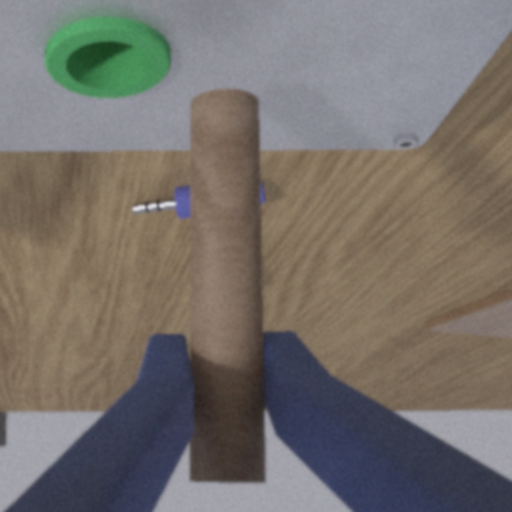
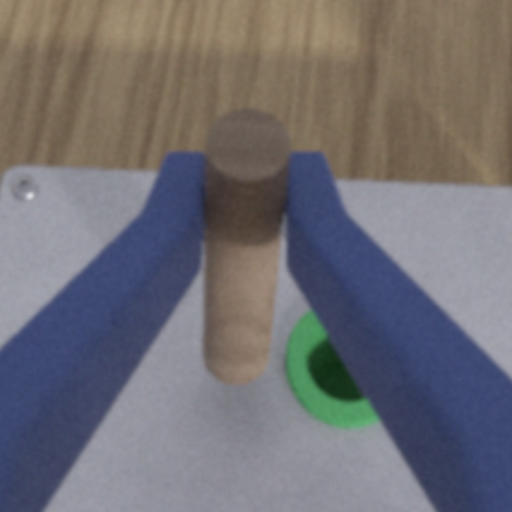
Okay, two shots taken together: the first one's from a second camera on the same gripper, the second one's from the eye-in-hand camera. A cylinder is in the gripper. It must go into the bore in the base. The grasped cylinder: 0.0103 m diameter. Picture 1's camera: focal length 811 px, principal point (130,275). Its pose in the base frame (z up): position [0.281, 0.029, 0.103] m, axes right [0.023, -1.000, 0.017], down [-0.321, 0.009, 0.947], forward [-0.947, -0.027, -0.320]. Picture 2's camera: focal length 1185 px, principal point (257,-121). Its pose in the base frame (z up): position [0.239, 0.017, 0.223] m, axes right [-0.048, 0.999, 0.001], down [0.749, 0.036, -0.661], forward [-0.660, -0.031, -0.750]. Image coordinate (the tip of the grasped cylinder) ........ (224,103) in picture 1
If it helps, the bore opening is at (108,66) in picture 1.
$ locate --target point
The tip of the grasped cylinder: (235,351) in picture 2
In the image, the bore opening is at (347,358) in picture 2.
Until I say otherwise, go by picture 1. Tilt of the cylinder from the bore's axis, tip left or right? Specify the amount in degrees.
2° right
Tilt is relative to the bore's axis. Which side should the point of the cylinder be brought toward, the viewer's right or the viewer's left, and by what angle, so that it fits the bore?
The viewer's left, 2°
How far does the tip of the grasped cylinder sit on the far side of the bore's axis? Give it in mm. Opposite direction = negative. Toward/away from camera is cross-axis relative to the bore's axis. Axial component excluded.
-1.2
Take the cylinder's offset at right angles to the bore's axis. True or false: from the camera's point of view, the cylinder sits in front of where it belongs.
True
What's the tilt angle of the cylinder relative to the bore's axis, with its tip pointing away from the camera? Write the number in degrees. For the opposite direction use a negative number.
-5
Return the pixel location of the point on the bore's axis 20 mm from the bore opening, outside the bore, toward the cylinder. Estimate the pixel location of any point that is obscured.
(109,183)
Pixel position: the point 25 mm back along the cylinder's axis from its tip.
(225,265)
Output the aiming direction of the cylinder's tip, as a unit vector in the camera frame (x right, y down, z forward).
[0.02, -0.97, 0.23]
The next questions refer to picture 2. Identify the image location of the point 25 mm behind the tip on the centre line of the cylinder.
(240,268)
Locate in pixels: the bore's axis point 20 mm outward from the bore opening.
(355,309)
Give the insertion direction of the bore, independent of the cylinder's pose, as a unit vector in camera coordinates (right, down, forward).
[0.00, 0.66, 0.75]
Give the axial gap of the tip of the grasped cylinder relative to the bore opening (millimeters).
8.3
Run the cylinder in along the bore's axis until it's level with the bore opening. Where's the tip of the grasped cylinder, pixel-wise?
(236,370)
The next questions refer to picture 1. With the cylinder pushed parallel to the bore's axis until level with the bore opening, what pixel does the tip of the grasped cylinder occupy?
(221,56)
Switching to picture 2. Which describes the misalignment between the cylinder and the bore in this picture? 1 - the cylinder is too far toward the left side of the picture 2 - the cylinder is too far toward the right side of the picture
1
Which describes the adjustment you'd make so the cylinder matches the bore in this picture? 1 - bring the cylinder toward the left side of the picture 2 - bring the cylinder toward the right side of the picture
2
